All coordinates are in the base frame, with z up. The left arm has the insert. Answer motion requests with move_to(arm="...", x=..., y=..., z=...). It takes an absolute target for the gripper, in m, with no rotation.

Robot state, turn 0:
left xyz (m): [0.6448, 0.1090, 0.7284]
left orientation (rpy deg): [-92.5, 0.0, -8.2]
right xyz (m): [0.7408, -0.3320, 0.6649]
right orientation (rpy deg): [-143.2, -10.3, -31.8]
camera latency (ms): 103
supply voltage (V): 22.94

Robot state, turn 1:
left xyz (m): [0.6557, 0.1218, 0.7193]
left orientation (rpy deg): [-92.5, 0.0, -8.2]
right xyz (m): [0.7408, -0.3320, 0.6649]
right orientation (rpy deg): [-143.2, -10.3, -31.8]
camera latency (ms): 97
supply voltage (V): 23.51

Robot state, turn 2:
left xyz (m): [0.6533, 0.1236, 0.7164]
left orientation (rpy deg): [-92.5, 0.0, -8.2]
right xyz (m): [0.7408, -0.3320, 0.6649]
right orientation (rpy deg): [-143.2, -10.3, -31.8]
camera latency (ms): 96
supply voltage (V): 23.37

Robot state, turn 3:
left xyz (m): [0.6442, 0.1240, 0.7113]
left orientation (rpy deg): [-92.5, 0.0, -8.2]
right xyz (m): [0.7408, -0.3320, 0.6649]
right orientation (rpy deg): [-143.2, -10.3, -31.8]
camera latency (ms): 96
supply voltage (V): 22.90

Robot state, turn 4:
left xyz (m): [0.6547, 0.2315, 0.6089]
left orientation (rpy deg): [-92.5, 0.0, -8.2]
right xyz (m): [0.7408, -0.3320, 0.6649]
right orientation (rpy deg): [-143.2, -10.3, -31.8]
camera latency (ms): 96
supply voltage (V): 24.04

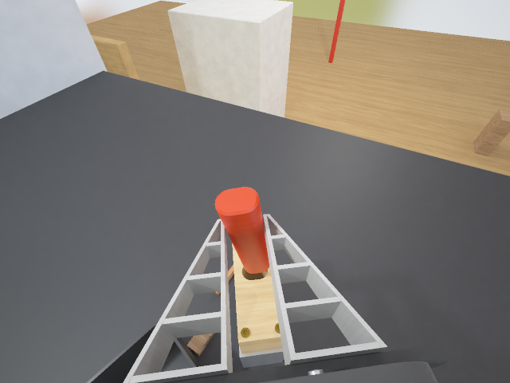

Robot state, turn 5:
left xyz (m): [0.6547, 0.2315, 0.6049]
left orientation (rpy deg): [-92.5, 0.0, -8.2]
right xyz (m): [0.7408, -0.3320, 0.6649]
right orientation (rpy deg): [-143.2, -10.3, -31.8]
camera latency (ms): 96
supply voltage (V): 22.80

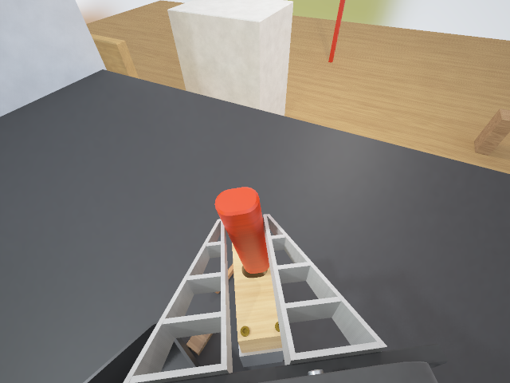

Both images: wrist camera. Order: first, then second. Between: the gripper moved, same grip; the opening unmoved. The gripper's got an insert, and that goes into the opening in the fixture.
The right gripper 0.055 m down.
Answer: move_to(arm="right", x=0.7408, y=-0.3320, z=0.6099)
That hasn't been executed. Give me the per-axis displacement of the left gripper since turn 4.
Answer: [0.0000, 0.0000, -0.0040]
